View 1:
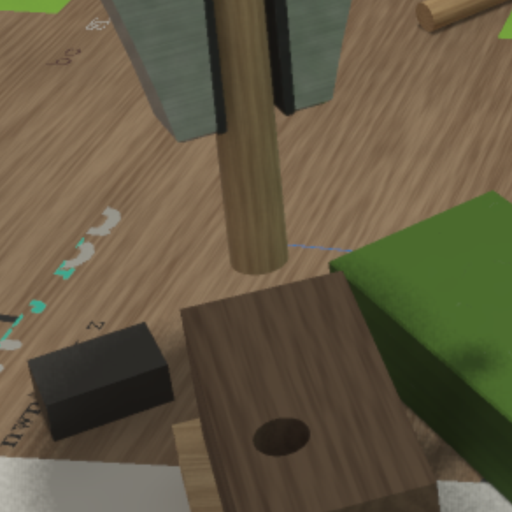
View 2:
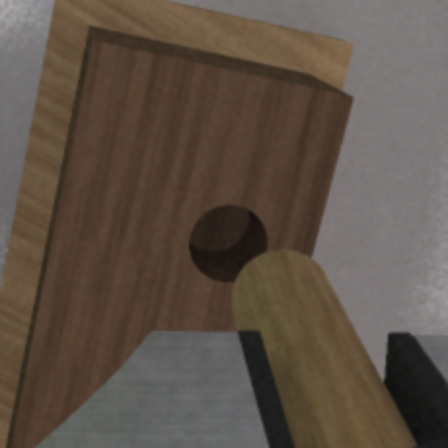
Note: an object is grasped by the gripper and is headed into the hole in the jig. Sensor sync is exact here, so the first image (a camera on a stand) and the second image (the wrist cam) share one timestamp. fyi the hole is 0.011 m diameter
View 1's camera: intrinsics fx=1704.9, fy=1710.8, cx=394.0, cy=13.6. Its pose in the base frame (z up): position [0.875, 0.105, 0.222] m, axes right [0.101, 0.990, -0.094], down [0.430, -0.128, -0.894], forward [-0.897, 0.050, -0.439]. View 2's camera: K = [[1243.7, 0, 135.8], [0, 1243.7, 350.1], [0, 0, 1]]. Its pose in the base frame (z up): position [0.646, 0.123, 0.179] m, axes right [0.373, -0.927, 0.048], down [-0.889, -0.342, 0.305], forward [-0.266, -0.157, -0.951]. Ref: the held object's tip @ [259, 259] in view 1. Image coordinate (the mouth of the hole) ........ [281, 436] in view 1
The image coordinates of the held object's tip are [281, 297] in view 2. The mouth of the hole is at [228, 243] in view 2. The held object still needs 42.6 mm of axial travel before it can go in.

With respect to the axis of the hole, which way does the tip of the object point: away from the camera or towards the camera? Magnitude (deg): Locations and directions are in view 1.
towards, 2 degrees
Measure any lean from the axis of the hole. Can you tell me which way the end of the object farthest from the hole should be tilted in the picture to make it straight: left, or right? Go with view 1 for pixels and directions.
Left
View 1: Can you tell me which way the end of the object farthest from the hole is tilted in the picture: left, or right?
Right
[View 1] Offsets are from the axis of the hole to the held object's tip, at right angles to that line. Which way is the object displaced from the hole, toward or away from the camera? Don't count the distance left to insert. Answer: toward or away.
toward
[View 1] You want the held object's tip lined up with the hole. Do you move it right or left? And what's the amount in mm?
left, 0.9 mm
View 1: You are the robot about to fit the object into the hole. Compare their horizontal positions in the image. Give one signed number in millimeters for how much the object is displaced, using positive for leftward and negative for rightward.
-0.9 mm
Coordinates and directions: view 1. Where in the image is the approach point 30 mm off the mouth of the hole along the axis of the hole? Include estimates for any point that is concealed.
[261, 306]
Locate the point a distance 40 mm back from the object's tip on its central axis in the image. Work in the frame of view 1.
[237, 52]
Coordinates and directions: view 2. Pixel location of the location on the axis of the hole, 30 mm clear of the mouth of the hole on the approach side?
[259, 302]
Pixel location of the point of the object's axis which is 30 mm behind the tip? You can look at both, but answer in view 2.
[320, 401]
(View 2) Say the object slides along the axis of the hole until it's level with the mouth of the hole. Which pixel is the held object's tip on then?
[231, 215]
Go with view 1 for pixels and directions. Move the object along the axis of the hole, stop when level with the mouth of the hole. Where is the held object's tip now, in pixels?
[288, 449]
